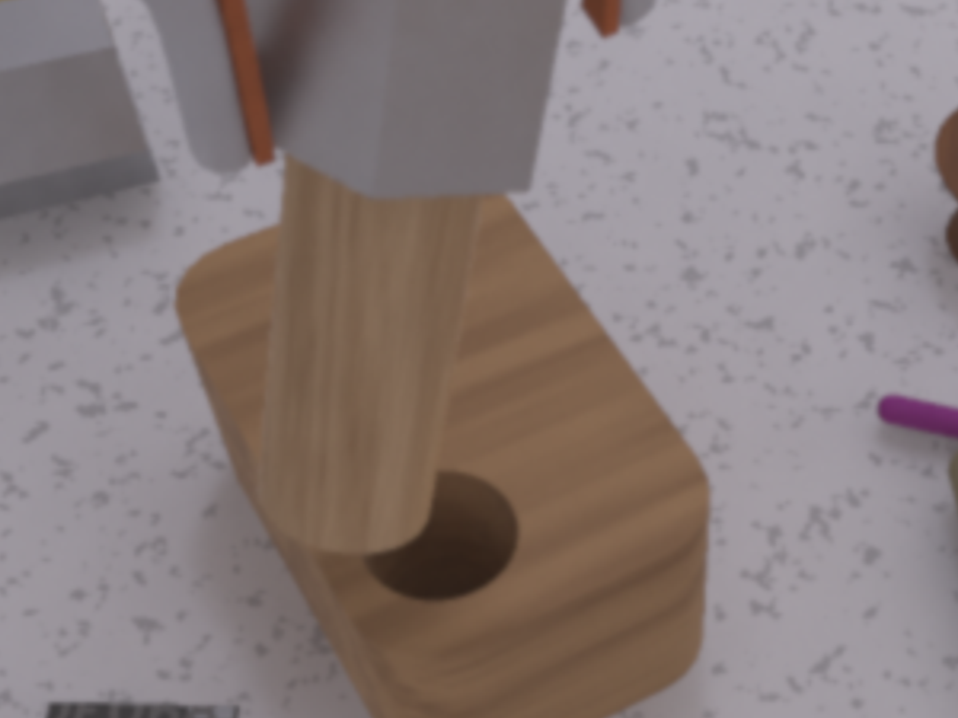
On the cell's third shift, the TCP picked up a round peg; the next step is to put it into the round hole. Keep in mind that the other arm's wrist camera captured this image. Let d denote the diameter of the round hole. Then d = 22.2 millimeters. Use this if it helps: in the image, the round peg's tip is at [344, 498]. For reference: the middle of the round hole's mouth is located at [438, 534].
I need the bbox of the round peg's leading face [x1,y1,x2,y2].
[257, 446, 429, 553]
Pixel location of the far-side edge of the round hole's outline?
[423, 472]
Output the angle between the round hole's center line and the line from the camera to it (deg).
35 degrees
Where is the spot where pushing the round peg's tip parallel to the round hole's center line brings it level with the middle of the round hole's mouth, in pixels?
[363, 563]
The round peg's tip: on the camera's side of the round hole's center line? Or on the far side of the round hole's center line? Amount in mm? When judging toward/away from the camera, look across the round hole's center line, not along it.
Camera's side, 2.2 mm
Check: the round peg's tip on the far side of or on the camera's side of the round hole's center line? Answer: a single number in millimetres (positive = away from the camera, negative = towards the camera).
-2.2
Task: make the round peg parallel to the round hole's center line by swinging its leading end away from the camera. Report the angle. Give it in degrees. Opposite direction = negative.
+12
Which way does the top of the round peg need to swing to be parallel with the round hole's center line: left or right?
Left
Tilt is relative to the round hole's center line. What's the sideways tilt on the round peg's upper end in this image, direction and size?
Right, 17°
